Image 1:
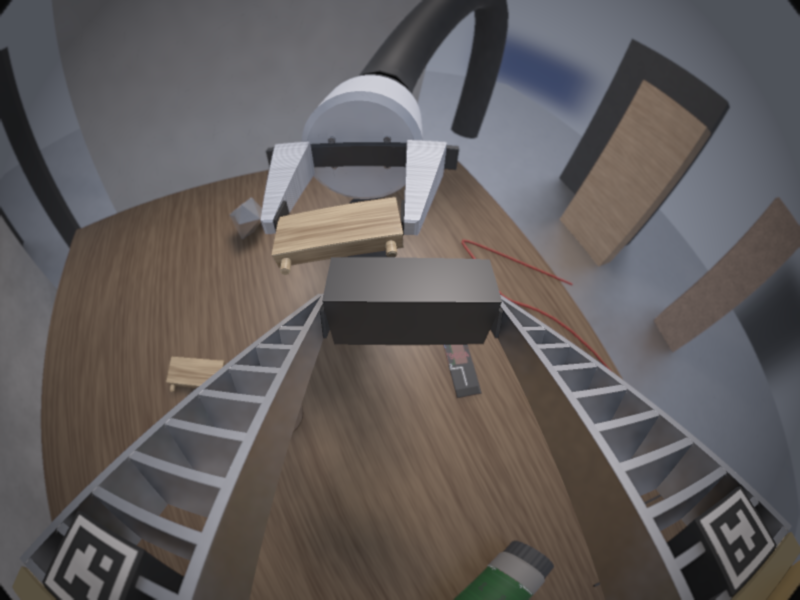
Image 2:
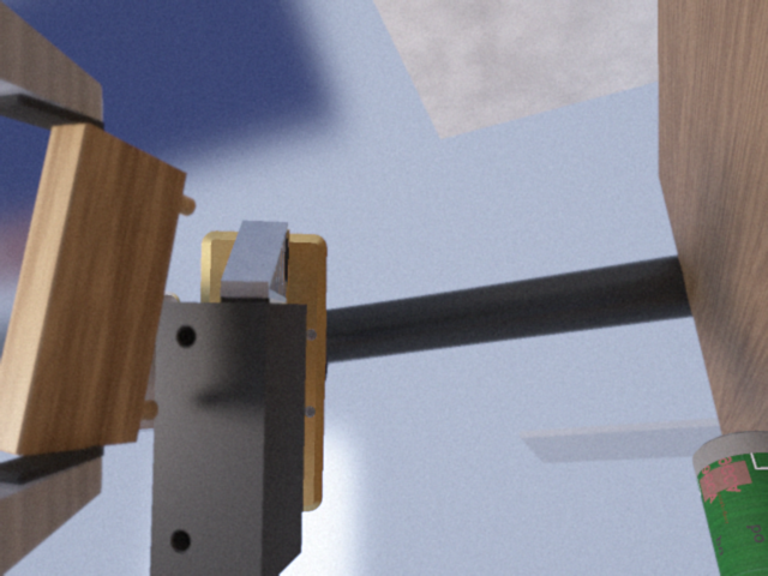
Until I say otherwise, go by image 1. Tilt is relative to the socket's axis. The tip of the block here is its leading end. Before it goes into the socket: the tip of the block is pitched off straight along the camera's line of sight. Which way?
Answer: Away from the lens
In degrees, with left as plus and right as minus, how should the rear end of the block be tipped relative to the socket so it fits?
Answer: -8°
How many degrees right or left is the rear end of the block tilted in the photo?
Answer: 8° left.
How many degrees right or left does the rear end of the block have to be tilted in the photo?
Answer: 8° right.
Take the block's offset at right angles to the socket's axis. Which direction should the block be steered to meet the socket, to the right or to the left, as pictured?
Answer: It should be steered to the right.
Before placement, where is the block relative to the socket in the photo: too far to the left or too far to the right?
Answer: It's too far to the left.
